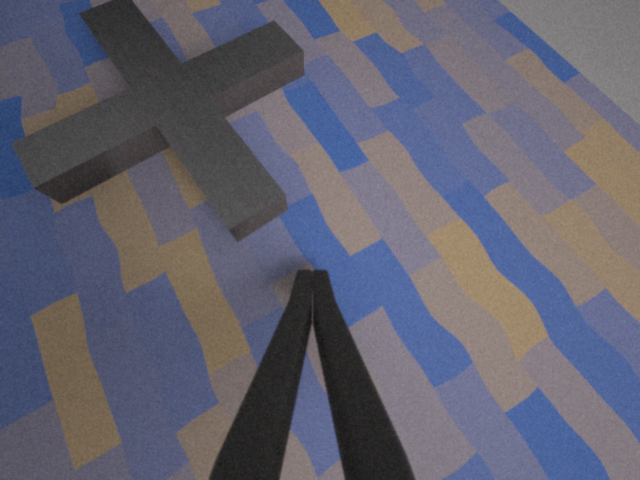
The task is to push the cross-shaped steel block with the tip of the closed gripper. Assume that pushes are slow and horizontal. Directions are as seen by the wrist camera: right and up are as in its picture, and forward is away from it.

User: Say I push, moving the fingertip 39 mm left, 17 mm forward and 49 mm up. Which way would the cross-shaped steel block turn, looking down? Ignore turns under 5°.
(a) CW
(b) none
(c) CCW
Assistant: b

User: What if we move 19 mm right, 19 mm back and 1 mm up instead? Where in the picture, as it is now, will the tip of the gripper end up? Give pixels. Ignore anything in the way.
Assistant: (367, 288)
